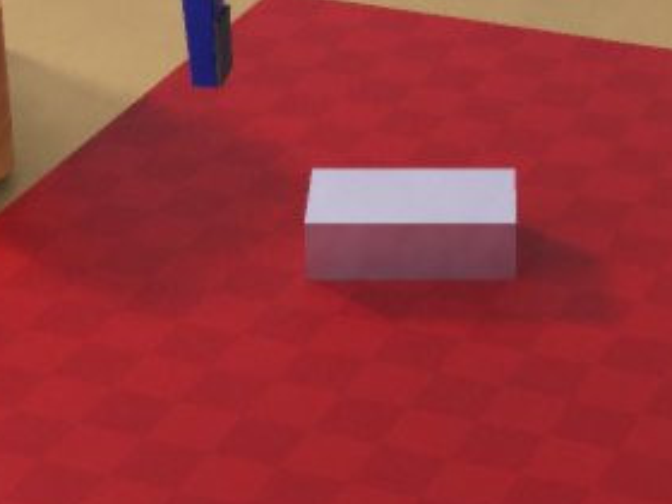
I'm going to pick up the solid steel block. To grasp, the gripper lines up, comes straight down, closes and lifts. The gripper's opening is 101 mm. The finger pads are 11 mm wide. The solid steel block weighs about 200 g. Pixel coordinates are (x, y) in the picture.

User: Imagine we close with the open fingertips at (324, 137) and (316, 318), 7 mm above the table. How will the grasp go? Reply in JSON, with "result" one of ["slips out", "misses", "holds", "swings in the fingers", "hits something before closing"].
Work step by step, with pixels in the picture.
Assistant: Way in: clear.
The fingers overlap it by 8 mm from their tips.
Width at the pads: 31 mm
Once gripped, the pads press on it head-on.
Weight: about 200 g
Center of mass: (412, 223), 24 mm horizontally from the middle of where it's gripped
The pads can hold that.
Answer: {"result": "holds"}
